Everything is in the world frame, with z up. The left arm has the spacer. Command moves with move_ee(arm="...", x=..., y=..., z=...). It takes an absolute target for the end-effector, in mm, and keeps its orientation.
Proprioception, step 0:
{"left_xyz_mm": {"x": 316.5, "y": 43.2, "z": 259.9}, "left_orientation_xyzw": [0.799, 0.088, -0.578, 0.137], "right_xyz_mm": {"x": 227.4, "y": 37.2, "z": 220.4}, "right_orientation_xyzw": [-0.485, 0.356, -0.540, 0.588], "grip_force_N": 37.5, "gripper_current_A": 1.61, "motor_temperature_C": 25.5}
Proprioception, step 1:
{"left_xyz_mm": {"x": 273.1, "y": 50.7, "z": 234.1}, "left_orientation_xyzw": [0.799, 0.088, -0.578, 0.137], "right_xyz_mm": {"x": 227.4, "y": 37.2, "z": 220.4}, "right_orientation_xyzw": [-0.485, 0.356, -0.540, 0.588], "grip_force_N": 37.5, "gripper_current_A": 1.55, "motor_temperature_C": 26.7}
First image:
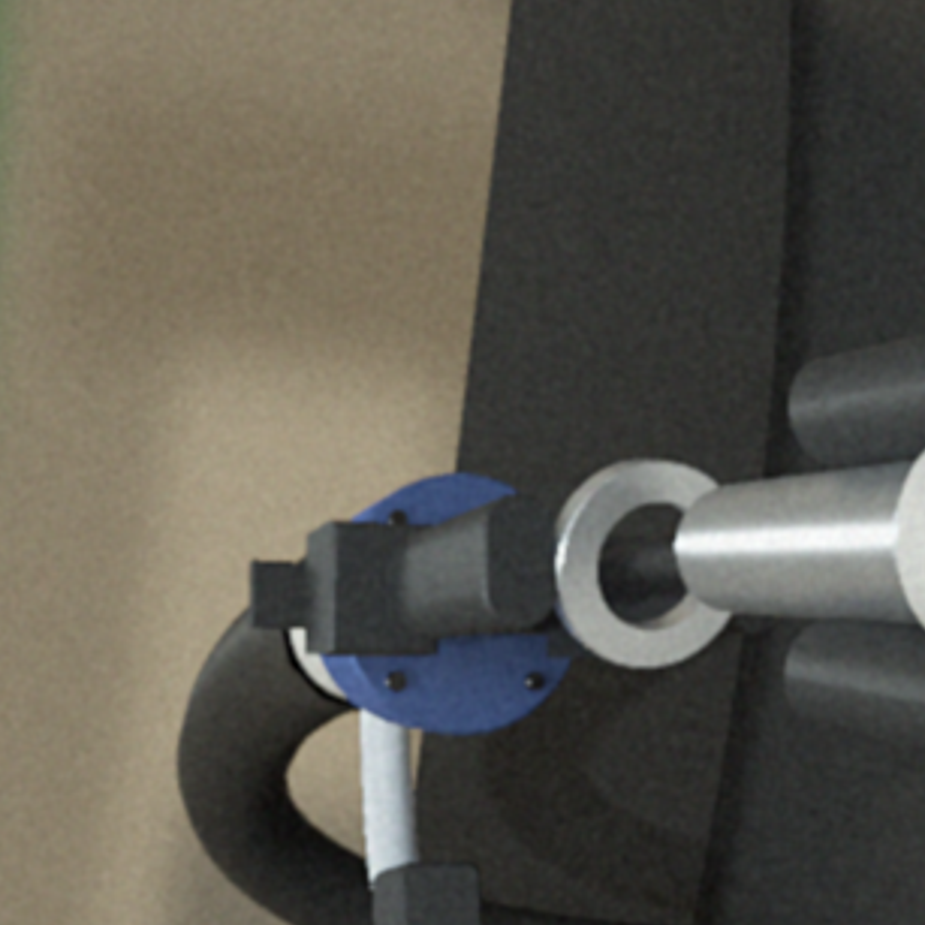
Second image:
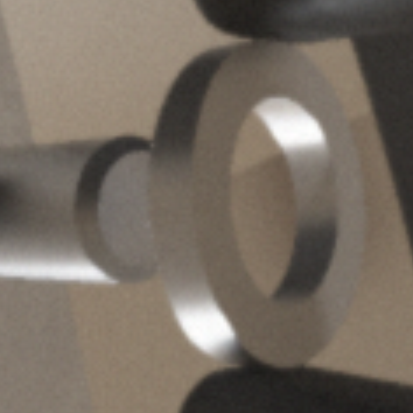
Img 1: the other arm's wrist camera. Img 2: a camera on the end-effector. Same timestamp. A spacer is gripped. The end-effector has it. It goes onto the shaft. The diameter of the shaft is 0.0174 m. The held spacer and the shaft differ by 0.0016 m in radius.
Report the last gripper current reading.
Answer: 1.55 A
